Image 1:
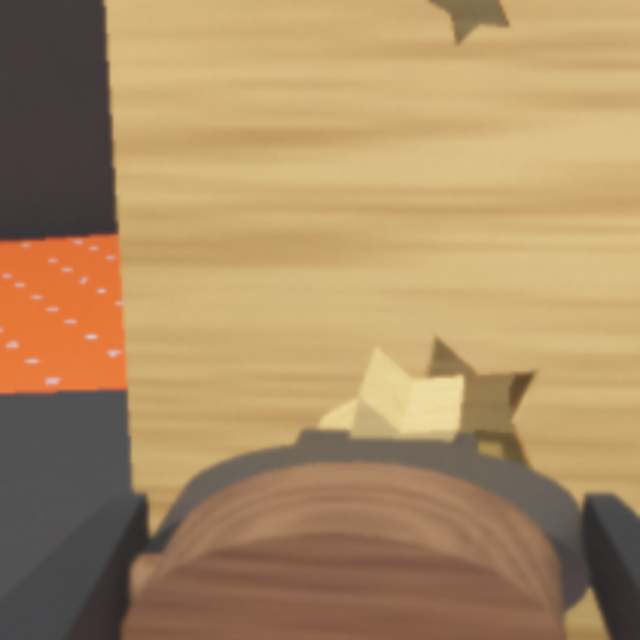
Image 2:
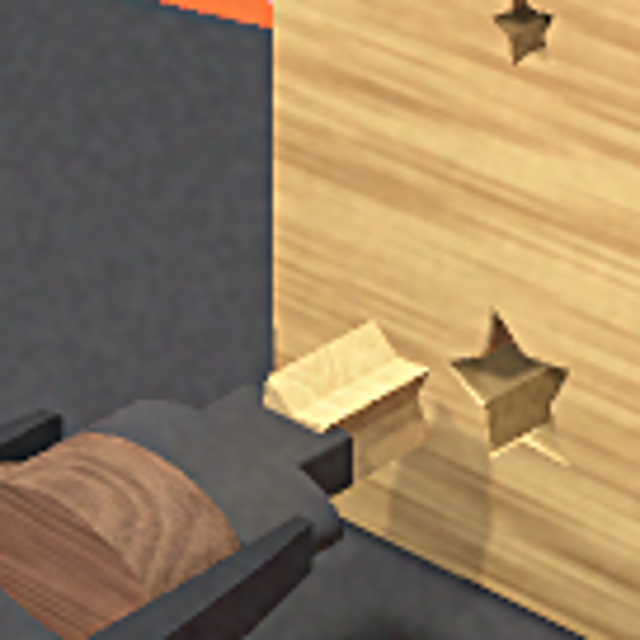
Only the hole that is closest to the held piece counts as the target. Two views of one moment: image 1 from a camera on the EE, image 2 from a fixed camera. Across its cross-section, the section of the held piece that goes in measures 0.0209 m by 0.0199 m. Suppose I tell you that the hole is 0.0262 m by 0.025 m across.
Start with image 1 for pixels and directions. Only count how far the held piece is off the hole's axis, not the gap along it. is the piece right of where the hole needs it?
no
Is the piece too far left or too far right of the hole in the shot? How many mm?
Left, 9.3 mm
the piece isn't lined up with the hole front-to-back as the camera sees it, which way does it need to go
back, away from the camera
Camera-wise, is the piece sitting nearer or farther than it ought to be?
nearer
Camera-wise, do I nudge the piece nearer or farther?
farther
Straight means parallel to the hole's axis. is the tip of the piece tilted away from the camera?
no
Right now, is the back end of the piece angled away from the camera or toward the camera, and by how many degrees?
Away from the camera, 2 degrees
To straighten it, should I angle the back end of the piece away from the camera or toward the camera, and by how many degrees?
Toward the camera, 2 degrees
